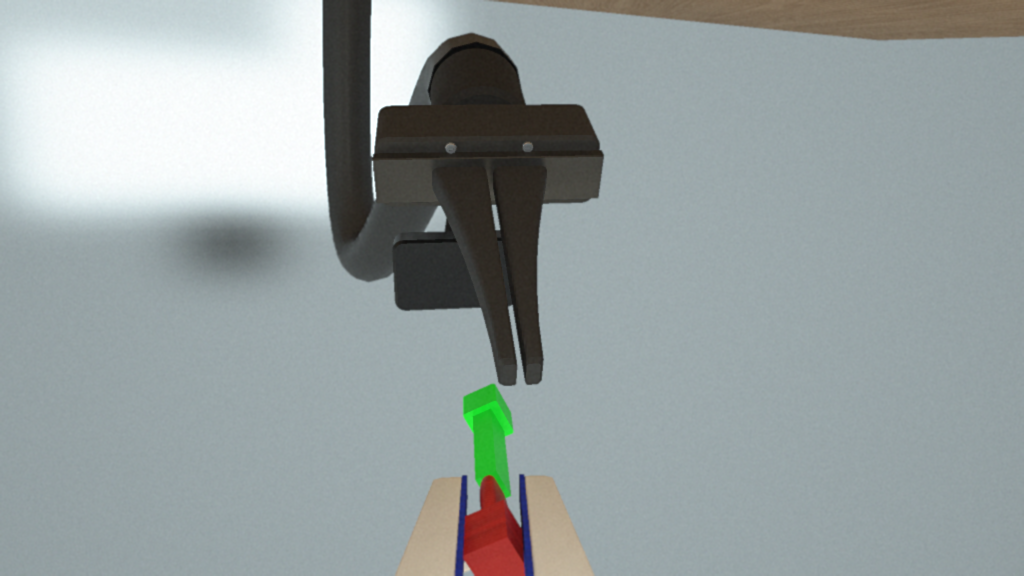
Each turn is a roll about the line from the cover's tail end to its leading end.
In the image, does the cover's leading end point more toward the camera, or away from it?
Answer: away
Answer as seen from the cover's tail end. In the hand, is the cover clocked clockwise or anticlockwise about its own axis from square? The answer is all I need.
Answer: anticlockwise
